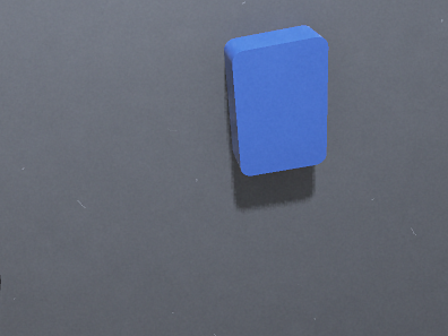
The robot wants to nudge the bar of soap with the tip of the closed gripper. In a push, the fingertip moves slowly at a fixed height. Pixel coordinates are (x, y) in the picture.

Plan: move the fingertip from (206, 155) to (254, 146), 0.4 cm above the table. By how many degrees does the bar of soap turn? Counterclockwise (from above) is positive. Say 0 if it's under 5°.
18
